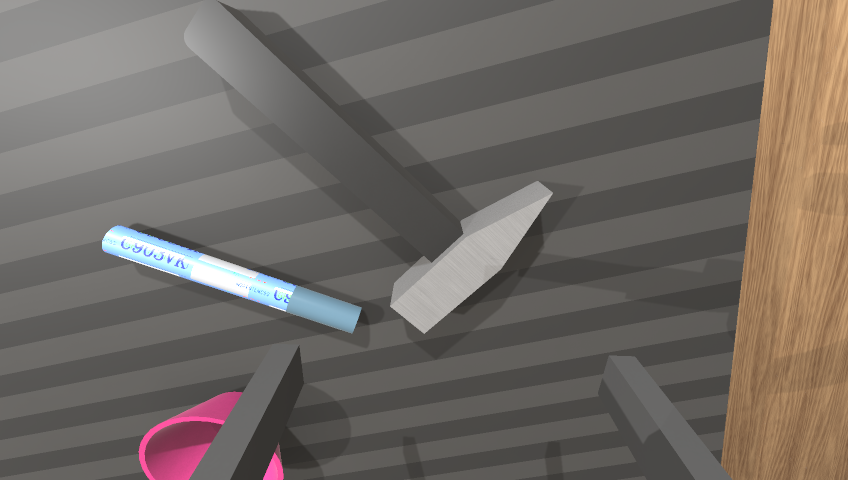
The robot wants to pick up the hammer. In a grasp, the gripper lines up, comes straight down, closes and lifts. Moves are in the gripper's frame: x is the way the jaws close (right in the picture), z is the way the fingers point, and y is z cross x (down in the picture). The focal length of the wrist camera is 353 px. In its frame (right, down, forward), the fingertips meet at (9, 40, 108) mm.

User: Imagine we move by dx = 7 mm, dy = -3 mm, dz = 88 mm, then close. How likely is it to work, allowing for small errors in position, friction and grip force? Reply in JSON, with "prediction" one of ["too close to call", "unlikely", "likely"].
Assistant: {"prediction": "too close to call"}

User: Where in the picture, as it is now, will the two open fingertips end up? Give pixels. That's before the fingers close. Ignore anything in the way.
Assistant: (369, 243) and (541, 249)
